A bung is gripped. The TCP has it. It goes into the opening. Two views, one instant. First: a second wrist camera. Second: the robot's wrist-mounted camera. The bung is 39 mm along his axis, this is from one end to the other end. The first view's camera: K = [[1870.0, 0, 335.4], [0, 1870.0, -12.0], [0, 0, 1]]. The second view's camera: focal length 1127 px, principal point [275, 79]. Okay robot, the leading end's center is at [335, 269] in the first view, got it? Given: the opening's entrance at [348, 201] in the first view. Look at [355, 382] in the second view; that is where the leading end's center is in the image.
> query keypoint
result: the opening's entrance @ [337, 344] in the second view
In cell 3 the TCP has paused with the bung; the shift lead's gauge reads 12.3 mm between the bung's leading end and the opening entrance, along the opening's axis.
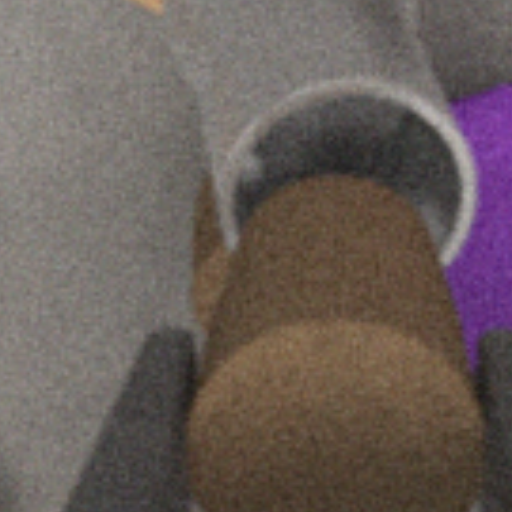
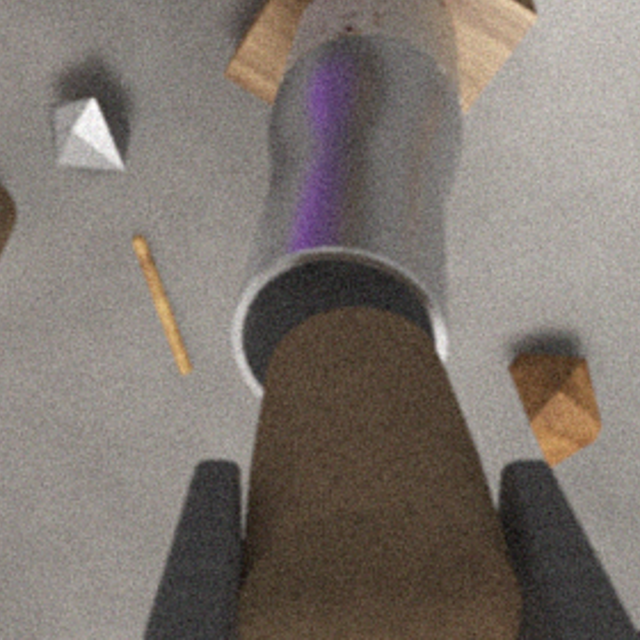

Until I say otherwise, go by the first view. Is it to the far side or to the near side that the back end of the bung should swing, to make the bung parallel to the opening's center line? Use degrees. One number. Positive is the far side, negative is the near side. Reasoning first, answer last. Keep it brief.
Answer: Leading end at [335, 269]
30 mm back along its center line: [335, 404]
If it were straight, that would be at [372, 406]
The difference has a component of 10.8 px to the near side
At about 8.21 px/mm, that's 10.8 / 8.21 = 1.3 mm
Its back end leans asin(1.3 / 30) = 2° that way, so its leading end points to the far side
Final answer: 2
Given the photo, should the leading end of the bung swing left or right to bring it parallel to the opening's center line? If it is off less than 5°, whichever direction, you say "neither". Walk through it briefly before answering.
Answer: Leading end at [335, 269]
30 mm back along its center line: [335, 404]
If it were straight, that would be at [372, 406]
The difference has a component of 34.4 px left
At about 9.61 px/mm, that's 34.4 / 9.61 = 3.6 mm
Its back end leans asin(3.6 / 30) = 7° that way, so its leading end points right
Final answer: left
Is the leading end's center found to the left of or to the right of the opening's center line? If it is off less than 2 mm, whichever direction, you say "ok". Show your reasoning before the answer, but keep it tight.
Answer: Leading end at [335, 269], opening at [348, 201]
Gap along the axis ≈ 12.3 mm
Pushed straight in, it lands at [323, 222]
Its miss has a component of 30.3 px left
Scale that way ≈ 7.99 px/mm
Offset = 30.3 / 7.99 = 3.8 mm
Final answer: left
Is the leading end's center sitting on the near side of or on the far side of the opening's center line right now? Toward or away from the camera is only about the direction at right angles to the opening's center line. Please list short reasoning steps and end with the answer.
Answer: The first view: leading end at [335, 269], opening at [348, 201]
The second view: leading end at [355, 382], opening at [337, 344]
Let g be the gap along the axis, d the offset away from the first view's camera, and s the offset to the right in the first view
s ≈ -3.8 mm
In the first view it looks 7.2 mm out along the axis: 0.46 g + 0.89 d + 0.02 s = 7.2
In the second view it looks 4.7 mm out along the axis: 0.58 g - 0.77 d + 0.27 s = 4.7
Solving: g = 12.3 mm, d = 1.8 mm
Final answer: far side
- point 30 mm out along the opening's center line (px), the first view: [385, 322]
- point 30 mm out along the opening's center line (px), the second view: [319, 486]
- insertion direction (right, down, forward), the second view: [0.13, -0.37, 0.92]
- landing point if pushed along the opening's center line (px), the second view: [360, 330]
